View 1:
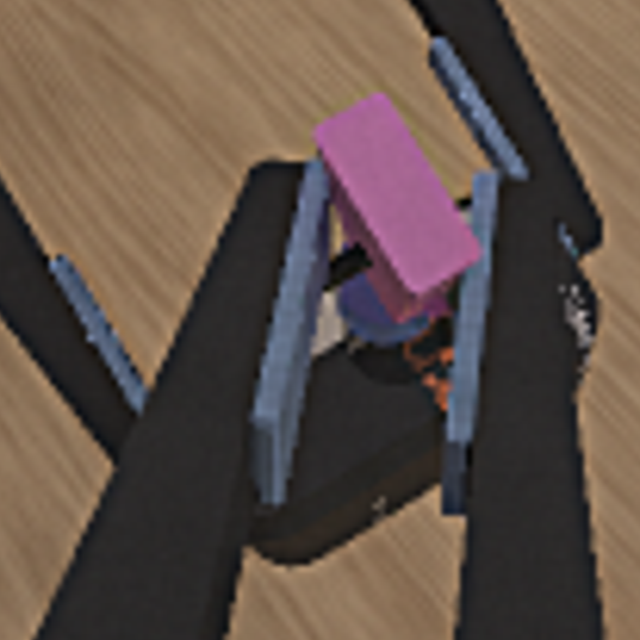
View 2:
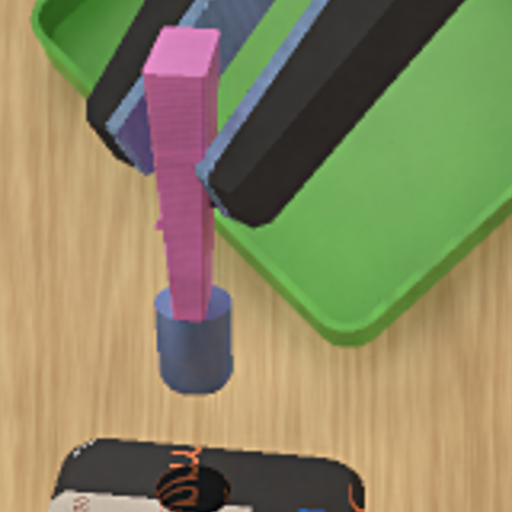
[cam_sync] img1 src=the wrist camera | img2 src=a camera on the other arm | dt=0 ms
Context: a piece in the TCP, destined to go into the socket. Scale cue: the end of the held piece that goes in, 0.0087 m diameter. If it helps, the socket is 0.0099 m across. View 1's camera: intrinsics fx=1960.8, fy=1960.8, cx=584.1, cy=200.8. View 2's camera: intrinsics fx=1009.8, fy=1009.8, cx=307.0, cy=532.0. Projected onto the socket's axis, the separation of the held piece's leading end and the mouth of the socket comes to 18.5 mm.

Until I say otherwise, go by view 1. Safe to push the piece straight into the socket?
No. Tilt the piece's tail end 4° left, pivoting on its tip. Move the piece 0.5 mm toward the top of the picture. Then push it straight in.
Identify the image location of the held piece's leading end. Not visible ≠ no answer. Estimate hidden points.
(386, 295)
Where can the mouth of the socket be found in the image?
(396, 333)
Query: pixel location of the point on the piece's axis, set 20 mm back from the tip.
(391, 245)
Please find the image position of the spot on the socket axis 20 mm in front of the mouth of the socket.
(386, 285)
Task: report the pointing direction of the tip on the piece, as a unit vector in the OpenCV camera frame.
[-0.12, 0.24, 0.96]
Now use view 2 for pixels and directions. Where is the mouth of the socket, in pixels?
(193, 490)
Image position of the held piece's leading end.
(196, 377)
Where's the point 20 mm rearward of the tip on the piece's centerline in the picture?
(189, 217)
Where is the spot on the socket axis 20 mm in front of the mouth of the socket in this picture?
(193, 368)
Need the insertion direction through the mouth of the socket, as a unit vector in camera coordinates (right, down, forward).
[-0.08, 0.68, 0.73]
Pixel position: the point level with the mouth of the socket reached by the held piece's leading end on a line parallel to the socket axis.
(196, 488)
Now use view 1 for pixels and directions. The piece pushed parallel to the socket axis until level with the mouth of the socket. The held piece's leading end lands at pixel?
(396, 339)
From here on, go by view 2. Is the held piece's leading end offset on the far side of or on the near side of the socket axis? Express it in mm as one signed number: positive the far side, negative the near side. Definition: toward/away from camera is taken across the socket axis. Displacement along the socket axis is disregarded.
0.4
